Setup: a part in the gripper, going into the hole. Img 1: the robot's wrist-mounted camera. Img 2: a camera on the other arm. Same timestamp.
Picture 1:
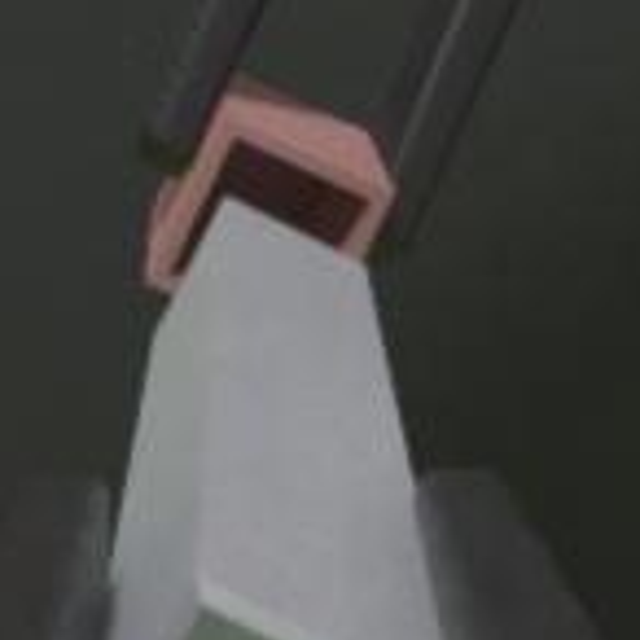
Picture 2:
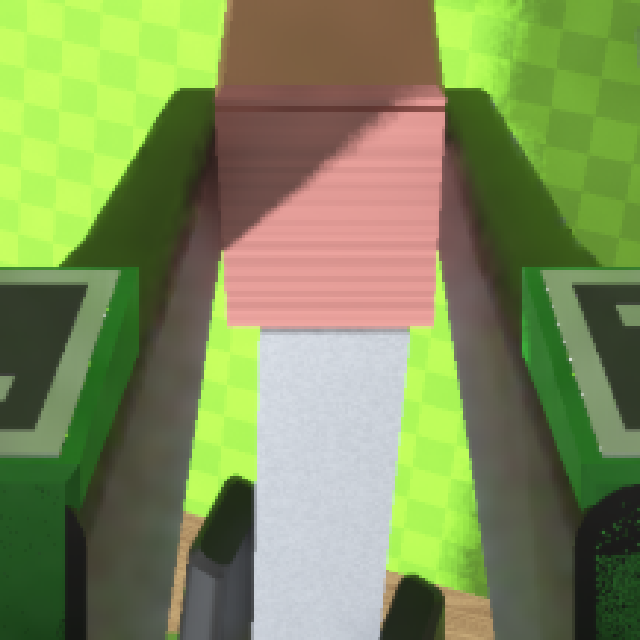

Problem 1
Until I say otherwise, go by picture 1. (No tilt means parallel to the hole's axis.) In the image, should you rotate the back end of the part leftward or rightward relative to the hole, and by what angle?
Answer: Rightward, 1.9°
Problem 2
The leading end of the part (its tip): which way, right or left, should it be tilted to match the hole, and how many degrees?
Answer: Left, 1.9°
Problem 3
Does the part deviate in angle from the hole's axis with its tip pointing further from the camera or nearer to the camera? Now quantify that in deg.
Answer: 1.2° further
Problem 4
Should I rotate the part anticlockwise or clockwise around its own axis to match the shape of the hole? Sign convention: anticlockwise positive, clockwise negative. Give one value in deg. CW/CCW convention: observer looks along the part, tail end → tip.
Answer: 1.2
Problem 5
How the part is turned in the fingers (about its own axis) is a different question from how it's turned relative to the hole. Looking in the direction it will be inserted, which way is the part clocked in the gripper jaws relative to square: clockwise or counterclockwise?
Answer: Clockwise
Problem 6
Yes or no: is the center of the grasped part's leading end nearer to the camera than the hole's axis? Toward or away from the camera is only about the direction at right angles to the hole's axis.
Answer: no
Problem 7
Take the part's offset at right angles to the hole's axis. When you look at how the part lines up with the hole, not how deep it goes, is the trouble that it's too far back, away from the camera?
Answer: Yes
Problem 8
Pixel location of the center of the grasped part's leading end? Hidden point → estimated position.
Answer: (259, 297)
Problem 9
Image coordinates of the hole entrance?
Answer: (270, 237)
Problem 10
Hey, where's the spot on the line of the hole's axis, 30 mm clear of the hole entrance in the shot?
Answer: (283, 321)
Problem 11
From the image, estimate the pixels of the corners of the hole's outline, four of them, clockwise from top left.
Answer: (234, 135), (372, 200), (305, 338), (167, 274)
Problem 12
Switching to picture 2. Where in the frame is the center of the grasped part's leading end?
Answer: (333, 259)
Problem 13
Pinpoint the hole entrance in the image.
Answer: (330, 235)
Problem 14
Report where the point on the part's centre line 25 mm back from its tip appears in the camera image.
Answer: (325, 394)
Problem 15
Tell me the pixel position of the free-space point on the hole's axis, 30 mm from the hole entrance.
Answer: (330, 405)
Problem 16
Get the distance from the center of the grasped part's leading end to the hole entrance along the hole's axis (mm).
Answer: 9.5
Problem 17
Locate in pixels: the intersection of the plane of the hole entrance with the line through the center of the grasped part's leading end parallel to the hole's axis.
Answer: (333, 203)
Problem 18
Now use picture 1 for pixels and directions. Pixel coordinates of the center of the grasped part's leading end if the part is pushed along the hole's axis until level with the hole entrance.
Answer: (257, 272)
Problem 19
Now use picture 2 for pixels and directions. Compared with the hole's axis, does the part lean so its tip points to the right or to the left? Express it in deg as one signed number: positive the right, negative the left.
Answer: 2.2
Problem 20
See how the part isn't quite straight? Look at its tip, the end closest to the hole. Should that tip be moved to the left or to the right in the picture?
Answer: Left
